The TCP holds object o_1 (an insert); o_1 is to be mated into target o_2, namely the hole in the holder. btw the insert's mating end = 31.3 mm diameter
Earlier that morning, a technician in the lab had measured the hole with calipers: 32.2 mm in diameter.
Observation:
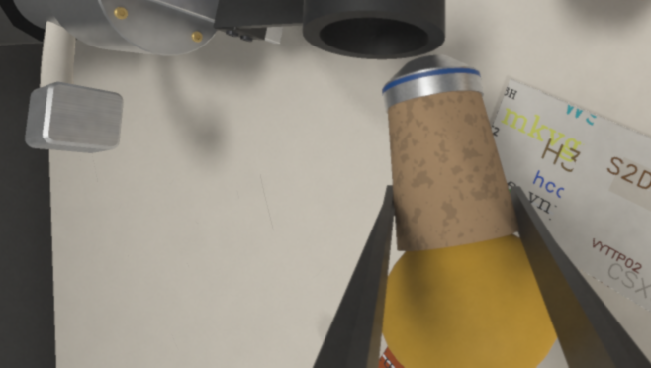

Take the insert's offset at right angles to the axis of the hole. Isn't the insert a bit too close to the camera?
No
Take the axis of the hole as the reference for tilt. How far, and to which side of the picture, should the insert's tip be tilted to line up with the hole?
10° to the right
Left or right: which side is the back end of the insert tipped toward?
Right
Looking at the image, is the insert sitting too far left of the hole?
No
